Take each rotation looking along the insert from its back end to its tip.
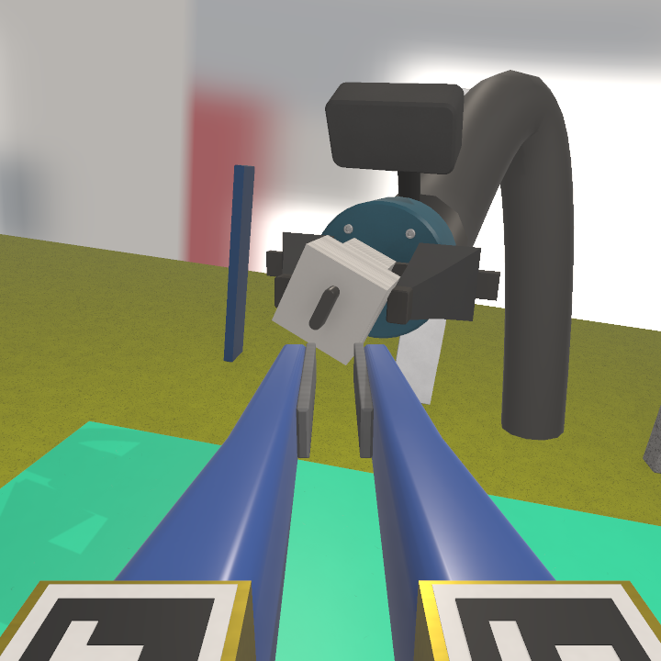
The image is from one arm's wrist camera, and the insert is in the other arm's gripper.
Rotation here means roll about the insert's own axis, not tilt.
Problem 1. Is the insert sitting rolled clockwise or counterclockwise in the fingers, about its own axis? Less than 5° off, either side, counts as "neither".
Counterclockwise

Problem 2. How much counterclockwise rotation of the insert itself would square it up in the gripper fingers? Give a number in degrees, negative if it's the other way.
-25
